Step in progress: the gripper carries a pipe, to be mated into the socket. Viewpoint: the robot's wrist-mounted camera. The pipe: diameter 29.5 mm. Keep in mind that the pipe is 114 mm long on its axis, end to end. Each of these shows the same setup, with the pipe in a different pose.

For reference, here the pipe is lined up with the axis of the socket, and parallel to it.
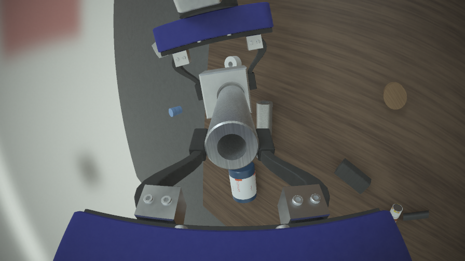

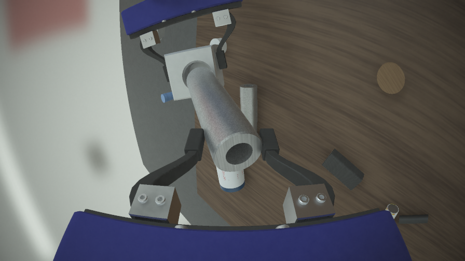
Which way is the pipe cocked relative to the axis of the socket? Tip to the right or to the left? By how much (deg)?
left, 21 deg
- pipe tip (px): (200, 80)
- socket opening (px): (197, 76)
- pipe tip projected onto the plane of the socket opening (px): (202, 78)
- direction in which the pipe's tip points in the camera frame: [-0.32, -0.57, 0.76]

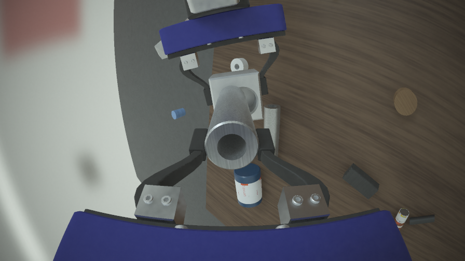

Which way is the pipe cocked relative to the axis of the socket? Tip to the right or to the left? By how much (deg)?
0 deg
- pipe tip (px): (231, 98)
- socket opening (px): (243, 102)
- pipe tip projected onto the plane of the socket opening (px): (231, 98)
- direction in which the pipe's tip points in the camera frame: [0.00, -0.38, 0.92]
